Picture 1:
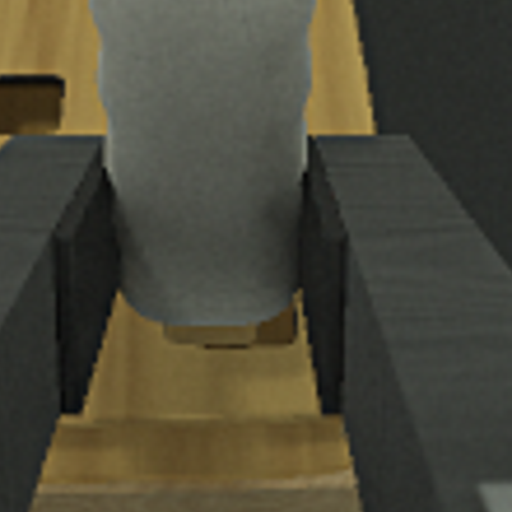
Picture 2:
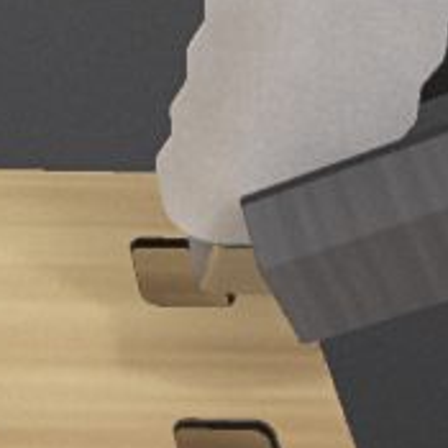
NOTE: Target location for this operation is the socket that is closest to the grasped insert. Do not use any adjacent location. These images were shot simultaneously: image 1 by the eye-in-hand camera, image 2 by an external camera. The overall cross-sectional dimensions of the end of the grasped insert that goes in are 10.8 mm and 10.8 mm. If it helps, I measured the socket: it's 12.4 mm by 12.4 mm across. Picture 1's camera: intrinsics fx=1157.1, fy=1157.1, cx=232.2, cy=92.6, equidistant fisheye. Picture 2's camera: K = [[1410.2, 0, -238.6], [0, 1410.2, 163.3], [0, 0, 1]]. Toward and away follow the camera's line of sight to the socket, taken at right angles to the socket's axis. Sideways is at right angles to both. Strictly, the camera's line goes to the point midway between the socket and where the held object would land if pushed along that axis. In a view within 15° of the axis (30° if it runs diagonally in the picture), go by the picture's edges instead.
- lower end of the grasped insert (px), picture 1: [211, 307]
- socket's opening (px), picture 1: [243, 305]
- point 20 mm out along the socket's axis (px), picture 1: [245, 195]
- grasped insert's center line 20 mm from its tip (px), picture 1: [208, 191]
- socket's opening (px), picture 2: [181, 271]
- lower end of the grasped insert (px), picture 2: [232, 264]
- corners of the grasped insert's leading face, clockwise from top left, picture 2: [187, 235], [263, 238], [279, 295], [200, 292]
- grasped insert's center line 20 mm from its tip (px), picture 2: [271, 156]
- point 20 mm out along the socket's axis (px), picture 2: [215, 168]
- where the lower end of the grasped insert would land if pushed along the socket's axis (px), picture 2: [222, 294]
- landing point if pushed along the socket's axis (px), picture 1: [212, 337]

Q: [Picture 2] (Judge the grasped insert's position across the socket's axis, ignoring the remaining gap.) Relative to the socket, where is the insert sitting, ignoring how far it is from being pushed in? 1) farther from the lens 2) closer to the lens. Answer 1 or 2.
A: 2

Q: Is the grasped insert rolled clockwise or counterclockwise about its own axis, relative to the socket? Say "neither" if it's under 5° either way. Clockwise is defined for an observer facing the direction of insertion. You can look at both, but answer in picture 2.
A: neither

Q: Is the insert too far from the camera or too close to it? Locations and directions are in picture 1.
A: Too close to the camera, by 4.9 mm.

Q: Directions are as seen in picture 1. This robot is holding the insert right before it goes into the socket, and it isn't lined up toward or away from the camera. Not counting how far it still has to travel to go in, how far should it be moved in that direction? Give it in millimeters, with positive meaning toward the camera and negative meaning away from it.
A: -4.9 mm
